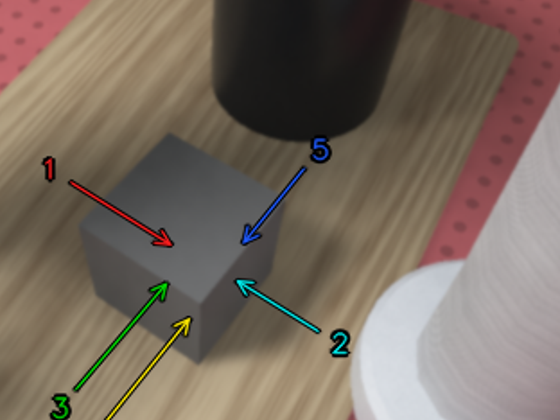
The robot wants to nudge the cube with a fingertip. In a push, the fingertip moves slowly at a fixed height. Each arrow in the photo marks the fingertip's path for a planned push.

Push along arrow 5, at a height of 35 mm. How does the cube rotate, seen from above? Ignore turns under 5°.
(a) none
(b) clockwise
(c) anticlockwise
b
